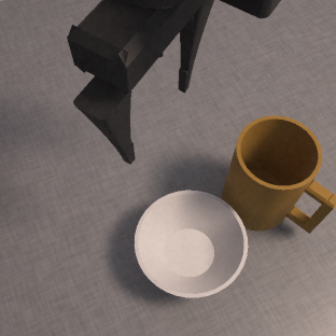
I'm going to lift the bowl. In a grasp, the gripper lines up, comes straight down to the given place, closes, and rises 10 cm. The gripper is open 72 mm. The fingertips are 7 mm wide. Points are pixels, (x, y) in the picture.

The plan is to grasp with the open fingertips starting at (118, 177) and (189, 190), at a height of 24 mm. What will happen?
The fingers miss it, and close on air.
